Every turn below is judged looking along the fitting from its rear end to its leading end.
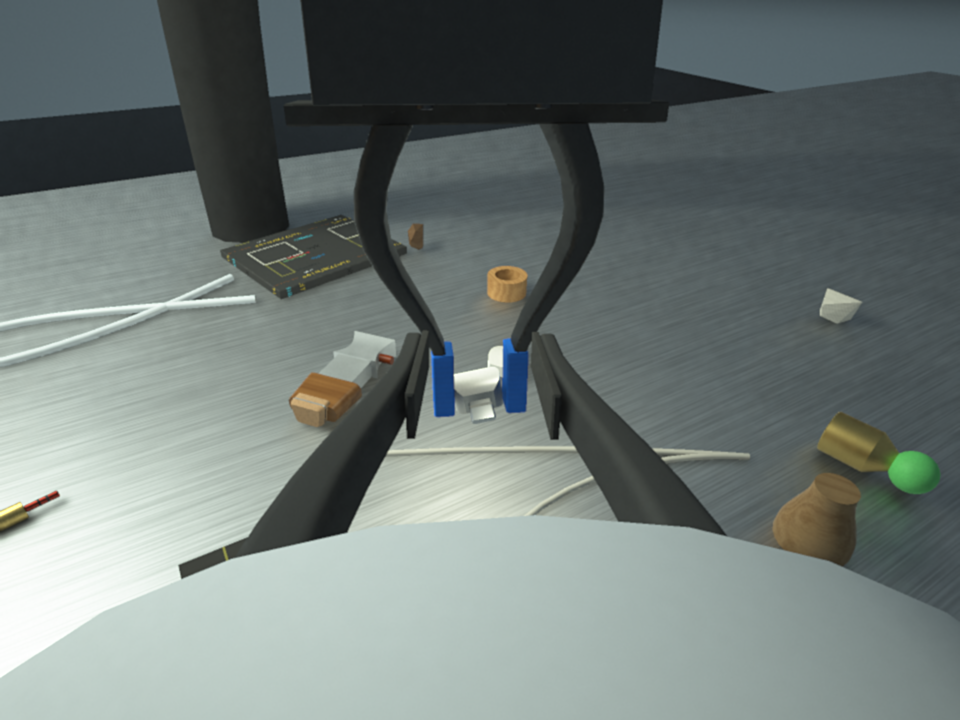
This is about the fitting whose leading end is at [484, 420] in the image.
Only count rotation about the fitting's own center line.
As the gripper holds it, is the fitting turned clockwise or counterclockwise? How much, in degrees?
Clockwise, 9.5°
